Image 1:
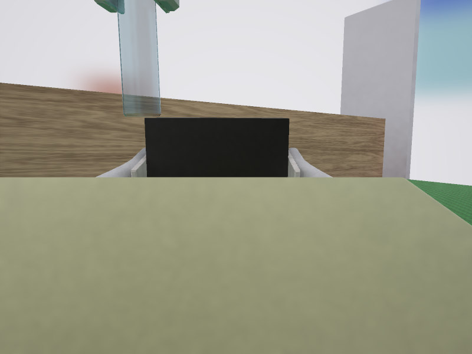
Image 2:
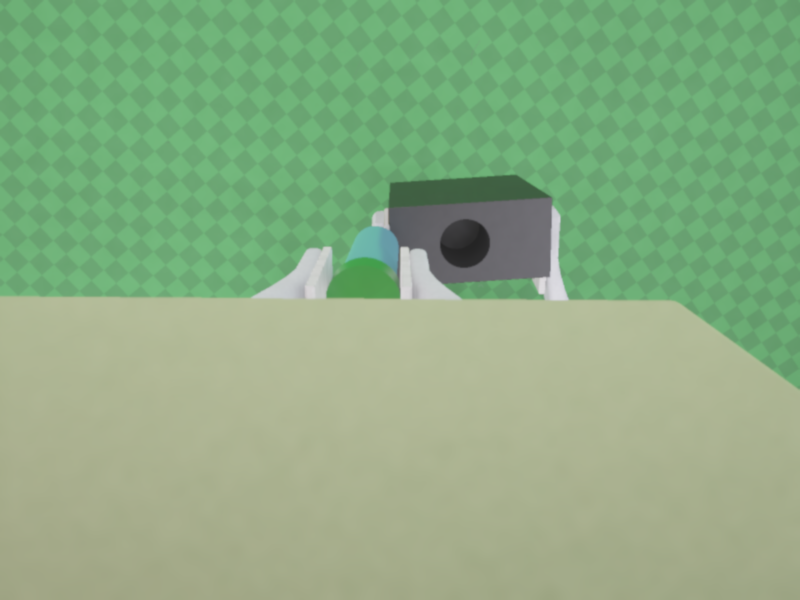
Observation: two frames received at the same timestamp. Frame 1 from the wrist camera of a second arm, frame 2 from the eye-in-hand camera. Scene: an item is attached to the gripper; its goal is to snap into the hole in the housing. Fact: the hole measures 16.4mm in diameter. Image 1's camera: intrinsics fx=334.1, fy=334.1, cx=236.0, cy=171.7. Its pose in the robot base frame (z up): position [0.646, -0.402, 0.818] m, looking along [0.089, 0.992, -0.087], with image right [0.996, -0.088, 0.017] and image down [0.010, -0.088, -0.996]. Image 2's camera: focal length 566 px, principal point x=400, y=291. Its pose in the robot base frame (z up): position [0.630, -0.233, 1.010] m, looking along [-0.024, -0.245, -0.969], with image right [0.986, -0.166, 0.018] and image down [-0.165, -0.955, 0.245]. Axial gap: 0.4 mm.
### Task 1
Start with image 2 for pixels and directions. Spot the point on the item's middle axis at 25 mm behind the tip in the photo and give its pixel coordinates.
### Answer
x=371, y=266

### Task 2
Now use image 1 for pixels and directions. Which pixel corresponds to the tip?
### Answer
x=142, y=116

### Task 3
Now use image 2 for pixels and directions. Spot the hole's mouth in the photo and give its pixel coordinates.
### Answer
x=465, y=243

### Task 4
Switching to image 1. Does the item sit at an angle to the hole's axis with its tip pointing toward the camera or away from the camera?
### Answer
toward

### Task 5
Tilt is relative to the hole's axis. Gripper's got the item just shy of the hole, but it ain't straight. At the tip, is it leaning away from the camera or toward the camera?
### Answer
Toward

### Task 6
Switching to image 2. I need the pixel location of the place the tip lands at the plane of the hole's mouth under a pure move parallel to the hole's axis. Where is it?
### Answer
x=376, y=247

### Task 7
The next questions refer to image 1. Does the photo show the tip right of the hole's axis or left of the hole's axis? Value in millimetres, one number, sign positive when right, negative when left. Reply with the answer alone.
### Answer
-28

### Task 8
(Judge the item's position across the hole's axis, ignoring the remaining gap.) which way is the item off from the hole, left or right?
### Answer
left

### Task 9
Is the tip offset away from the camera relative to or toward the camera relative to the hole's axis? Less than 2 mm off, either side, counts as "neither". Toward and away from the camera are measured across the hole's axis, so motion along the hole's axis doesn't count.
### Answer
away

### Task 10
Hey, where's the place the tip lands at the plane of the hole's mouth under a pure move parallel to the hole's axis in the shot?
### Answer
x=142, y=117

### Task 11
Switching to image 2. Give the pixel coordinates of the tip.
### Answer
x=376, y=247

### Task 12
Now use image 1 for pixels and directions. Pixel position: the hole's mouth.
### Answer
x=214, y=117

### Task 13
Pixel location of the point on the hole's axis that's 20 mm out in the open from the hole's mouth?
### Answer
x=213, y=65

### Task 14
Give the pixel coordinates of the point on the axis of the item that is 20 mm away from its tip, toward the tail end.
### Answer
x=139, y=65

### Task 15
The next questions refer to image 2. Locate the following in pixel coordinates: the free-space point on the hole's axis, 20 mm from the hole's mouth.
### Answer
x=472, y=260

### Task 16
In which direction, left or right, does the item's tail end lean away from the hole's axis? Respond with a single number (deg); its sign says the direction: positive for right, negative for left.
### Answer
-1

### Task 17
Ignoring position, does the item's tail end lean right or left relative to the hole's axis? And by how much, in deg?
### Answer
left, 1 degree
